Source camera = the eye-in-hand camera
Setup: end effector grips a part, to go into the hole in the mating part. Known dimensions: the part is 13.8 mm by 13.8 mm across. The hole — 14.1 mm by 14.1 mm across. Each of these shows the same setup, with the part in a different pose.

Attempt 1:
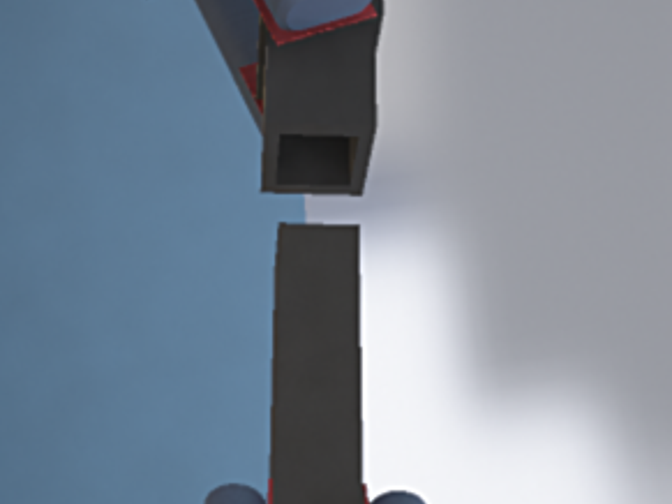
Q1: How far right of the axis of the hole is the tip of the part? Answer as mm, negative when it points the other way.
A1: 0.0
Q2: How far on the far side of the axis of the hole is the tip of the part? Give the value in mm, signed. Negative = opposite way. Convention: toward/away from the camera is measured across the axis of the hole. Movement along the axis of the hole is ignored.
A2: 0.0
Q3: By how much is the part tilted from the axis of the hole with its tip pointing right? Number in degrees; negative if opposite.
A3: 0
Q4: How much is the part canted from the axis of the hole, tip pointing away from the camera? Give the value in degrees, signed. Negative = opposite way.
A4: 0

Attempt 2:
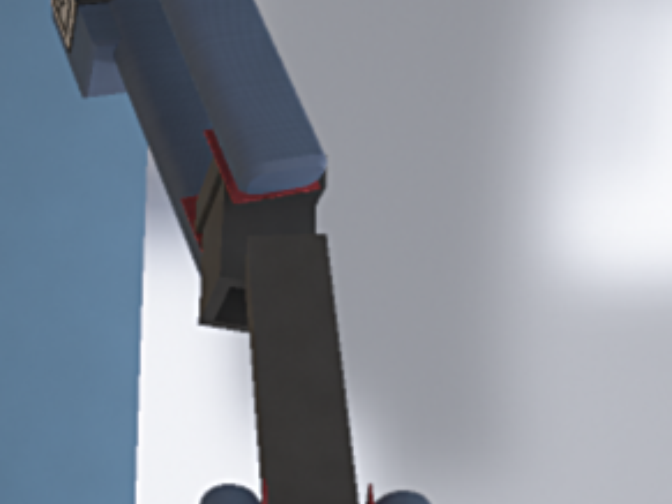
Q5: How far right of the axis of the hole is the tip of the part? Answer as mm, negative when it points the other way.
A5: 5.4
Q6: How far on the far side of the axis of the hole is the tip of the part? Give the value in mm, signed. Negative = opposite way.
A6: -24.1
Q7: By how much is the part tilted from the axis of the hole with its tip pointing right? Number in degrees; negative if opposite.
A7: -5
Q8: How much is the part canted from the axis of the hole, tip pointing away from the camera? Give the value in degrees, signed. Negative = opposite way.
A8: 4
